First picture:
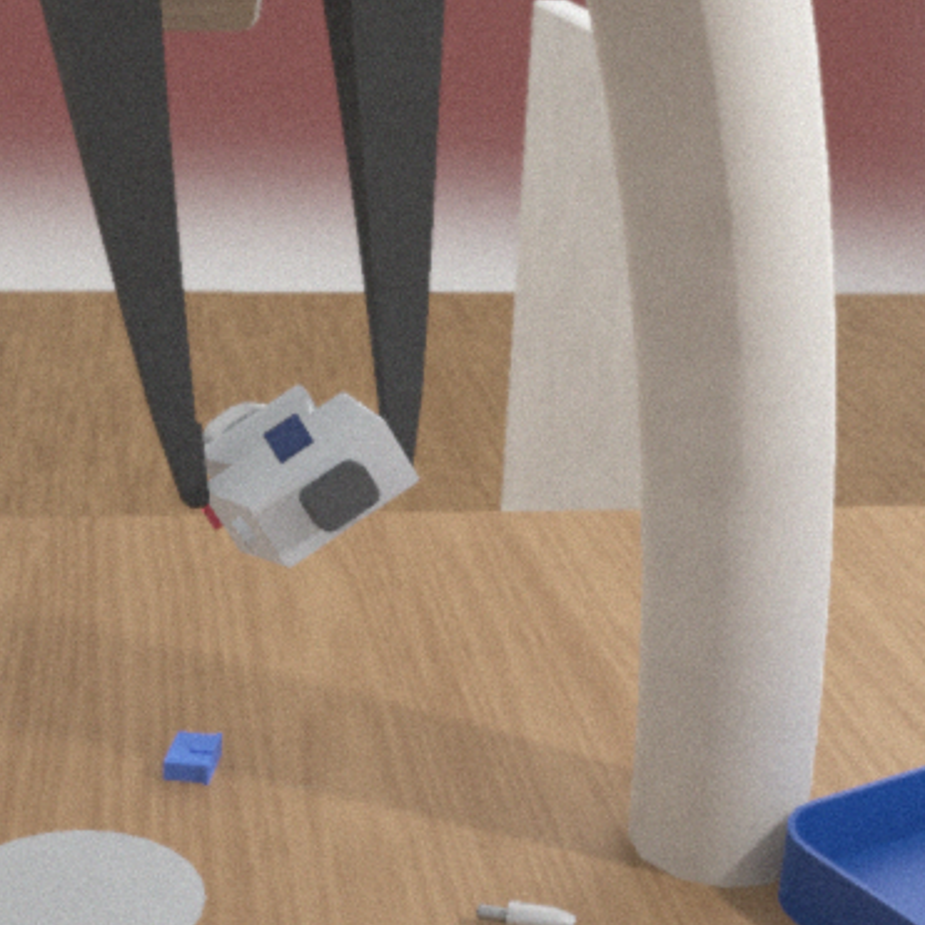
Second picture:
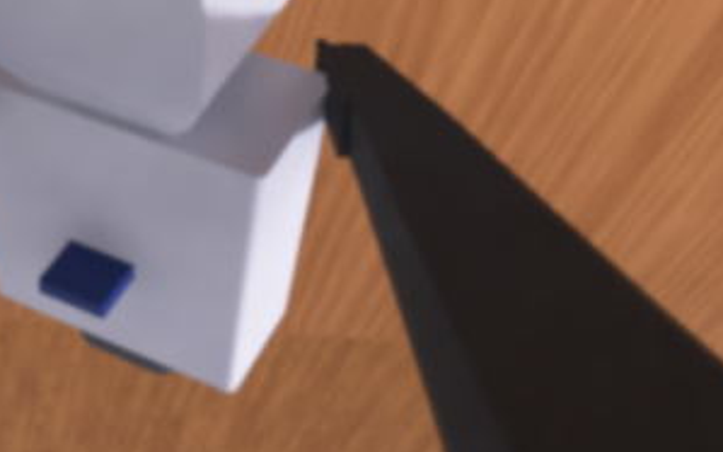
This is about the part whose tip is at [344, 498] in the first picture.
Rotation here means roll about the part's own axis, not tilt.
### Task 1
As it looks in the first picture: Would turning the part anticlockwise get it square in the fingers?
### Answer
No
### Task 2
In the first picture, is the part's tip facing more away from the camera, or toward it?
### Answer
Toward
